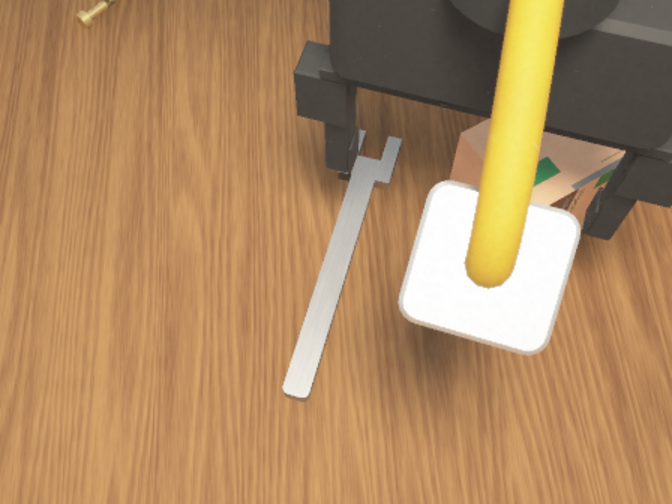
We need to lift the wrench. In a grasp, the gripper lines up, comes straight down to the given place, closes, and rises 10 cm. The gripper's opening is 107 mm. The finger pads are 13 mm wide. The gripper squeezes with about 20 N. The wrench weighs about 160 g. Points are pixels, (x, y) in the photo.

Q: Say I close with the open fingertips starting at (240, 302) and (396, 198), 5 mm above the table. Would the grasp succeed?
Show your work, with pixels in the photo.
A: Way in: clear.
The fingers overlap it by 3 mm from their tips.
Width at the pads: 33 mm
Once gripped, the pads press on it head-on.
Weight: about 160 g
Center of mass: (342, 245), 8 mm horizontally from the middle of where it's gripped
The pads can hold that.
Answer: Yes
